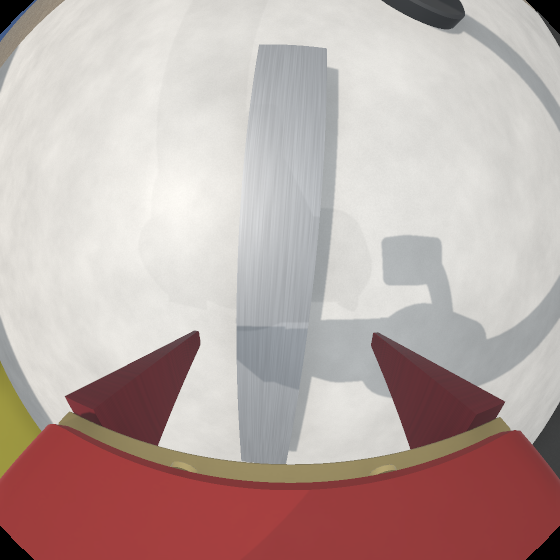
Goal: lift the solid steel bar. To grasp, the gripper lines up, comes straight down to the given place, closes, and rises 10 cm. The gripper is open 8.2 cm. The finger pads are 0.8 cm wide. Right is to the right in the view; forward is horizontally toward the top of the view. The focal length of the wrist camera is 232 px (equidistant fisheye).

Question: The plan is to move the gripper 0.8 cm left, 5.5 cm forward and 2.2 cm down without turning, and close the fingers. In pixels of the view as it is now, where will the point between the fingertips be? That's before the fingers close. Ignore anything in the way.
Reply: (270, 217)

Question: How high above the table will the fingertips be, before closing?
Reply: 0.6 cm

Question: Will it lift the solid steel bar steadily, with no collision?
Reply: No.

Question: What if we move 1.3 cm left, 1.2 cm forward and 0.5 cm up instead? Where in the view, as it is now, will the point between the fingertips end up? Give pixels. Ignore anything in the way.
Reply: (254, 321)

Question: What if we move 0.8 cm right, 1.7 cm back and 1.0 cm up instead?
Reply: (303, 383)

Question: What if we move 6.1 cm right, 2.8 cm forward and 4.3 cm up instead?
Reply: (479, 317)

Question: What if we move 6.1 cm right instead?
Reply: (408, 336)
